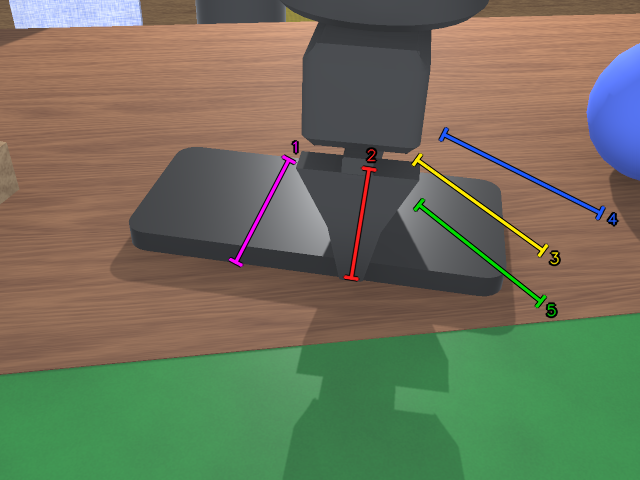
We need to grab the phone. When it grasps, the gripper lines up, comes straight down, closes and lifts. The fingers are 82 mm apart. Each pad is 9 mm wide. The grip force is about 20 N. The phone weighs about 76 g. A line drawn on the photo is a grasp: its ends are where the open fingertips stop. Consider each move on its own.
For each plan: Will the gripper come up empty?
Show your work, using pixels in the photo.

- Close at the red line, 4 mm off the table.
Open fingertips: (351, 278) and (369, 169)
Way in: clear.
The fingers overlap it by 5 mm from their tips.
Width at the pads: 71 mm
Once gripped, the pads press on it head-on.
Weight: about 76 g
Center of mass: (323, 212), 16 mm horizontally from the middle of where it's gripped
The pads can hold that.
Answer: No.

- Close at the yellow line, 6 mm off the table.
Open fingertips: (417, 159) and (542, 250)
Way in: clear.
The fingers overlap it by 3 mm from their tips.
They meet a corner or a slope.
That's too steep for friction to hold.
Answer: Yes.
